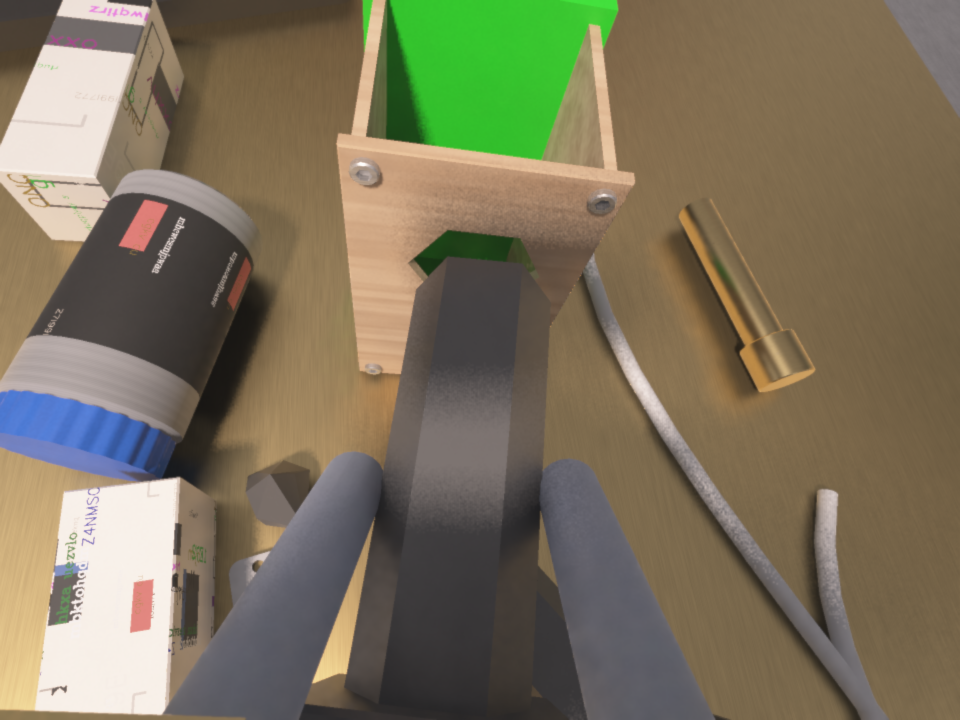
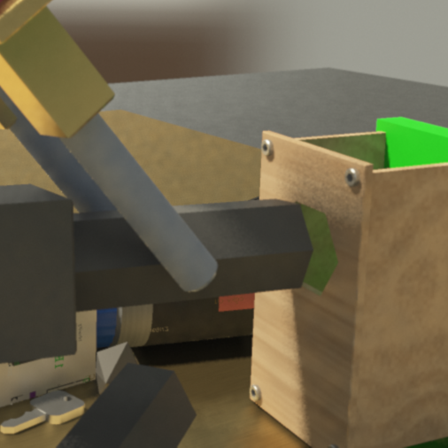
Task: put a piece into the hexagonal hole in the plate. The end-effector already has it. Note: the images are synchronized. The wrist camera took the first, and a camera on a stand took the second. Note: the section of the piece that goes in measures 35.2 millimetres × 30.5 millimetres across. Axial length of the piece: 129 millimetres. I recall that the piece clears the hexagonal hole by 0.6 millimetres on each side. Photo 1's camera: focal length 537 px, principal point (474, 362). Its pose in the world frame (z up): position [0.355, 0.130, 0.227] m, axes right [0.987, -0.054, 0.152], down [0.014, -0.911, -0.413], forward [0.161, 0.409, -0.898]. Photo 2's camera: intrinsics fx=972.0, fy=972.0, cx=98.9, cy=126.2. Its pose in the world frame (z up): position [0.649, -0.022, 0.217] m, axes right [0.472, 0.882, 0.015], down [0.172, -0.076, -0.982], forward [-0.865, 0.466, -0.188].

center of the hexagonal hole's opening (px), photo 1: (474, 270)
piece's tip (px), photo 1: (483, 295)
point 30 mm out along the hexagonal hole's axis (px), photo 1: (472, 370)
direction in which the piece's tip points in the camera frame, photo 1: [0.10, -0.89, 0.44]
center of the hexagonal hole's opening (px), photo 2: (307, 248)
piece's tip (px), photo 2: (288, 242)
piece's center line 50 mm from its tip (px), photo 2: (162, 253)
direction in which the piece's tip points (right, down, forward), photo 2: [0.95, -0.04, 0.32]
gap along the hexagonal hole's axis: 10.4 mm
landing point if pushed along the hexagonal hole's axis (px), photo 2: (311, 239)
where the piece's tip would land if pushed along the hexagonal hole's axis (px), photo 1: (483, 262)
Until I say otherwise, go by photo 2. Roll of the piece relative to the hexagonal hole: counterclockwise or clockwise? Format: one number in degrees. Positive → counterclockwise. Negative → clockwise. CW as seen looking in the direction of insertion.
+8
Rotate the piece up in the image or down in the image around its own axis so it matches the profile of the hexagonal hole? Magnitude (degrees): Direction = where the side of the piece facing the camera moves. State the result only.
down, 8°
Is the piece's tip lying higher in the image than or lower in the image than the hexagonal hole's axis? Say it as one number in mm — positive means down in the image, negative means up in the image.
-3.0
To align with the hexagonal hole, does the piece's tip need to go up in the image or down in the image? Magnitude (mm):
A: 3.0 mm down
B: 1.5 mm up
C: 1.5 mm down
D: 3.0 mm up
A
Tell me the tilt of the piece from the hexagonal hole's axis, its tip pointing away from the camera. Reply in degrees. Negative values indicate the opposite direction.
-4
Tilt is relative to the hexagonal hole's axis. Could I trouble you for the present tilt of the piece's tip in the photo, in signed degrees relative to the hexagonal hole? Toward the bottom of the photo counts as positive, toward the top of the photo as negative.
+2°
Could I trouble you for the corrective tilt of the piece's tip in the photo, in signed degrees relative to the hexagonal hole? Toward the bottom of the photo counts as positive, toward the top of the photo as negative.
-2°
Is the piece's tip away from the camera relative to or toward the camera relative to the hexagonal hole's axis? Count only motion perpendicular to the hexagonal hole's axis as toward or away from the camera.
toward
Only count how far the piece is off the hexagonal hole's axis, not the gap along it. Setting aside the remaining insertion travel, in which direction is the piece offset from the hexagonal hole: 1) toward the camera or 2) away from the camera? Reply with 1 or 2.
1
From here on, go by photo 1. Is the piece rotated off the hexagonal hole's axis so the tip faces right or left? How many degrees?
right, 5°
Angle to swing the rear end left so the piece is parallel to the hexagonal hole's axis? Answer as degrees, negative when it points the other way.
-5
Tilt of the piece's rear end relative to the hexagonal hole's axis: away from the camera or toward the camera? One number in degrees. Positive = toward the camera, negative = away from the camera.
+1
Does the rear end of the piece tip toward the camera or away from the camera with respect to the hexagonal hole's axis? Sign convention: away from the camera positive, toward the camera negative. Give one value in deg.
-1
